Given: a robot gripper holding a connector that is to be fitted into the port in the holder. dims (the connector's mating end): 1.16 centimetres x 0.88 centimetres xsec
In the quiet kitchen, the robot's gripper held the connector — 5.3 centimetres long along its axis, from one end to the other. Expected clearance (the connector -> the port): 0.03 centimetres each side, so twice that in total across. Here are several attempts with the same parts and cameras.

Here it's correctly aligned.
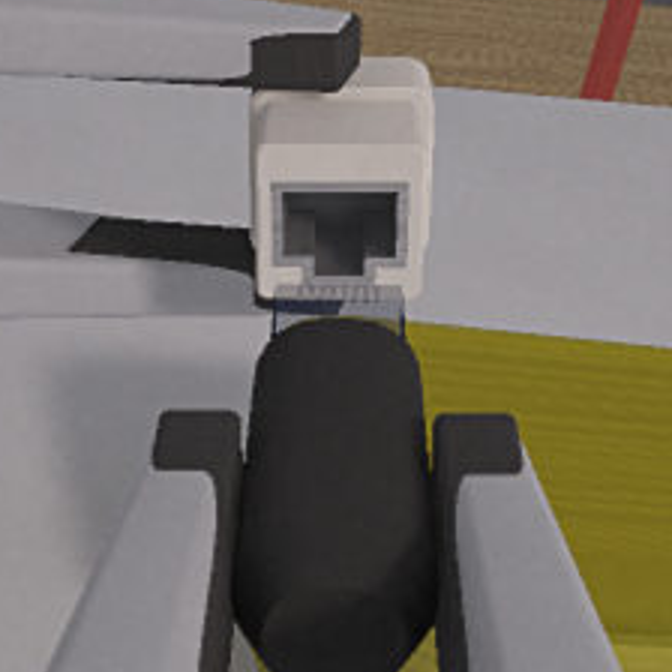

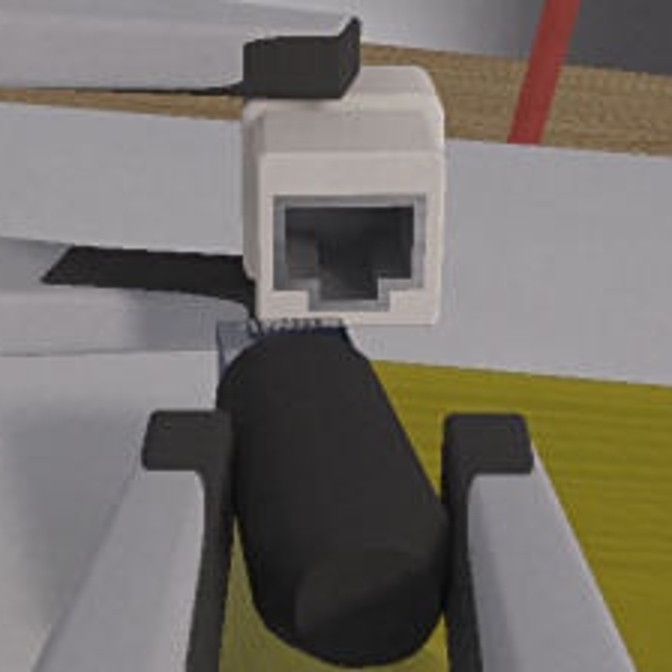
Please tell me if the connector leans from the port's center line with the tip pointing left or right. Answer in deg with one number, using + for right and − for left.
-6

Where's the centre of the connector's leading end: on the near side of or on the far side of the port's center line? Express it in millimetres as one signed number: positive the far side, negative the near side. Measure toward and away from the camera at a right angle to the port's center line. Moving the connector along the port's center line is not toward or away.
+7.5

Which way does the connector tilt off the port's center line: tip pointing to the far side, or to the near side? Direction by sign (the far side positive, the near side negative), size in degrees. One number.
+4

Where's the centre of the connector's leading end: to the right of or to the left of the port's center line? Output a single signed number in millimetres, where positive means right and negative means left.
-7.6

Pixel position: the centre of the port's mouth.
(349, 243)
